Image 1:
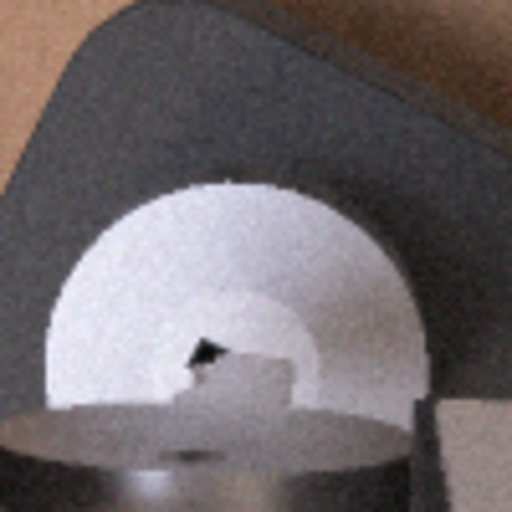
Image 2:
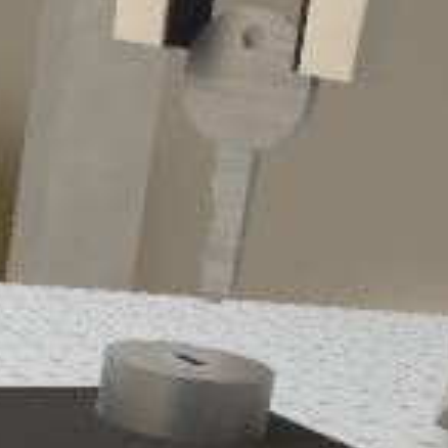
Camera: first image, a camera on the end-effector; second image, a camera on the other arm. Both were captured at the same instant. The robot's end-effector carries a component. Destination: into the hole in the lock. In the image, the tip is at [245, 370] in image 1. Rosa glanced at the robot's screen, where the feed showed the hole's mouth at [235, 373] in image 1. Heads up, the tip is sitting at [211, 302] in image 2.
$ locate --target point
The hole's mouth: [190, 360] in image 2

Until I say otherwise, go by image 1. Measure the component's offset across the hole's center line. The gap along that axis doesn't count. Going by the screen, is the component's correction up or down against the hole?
The correction is down on the screen.
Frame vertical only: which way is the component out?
Toward the top
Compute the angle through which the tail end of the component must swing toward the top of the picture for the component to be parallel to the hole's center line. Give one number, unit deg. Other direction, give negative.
-4
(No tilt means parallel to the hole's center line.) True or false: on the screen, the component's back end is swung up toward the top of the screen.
True
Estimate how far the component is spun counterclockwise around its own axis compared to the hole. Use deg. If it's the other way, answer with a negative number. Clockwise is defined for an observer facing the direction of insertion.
26
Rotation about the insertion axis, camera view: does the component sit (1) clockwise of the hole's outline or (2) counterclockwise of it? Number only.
2
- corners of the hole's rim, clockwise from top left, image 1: [201, 336], [286, 379], [269, 411], [184, 367]
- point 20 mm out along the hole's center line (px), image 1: [221, 433]
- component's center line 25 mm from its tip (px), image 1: [221, 427]
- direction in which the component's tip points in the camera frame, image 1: [0.07, -0.16, 0.99]
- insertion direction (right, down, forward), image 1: [0.05, -0.22, 0.97]
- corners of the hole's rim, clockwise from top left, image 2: [171, 355], [184, 355], [209, 365], [196, 365]
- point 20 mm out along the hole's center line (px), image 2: [208, 246]
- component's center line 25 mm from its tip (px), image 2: [236, 158]
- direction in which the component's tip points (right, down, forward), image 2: [-0.17, 0.98, 0.12]
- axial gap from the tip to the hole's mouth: 10 mm
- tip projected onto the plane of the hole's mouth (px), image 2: [202, 360]
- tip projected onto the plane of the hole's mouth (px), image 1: [251, 343]
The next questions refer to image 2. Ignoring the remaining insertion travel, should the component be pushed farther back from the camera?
No.
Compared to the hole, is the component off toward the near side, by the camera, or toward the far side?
Toward the far side, 2 mm.
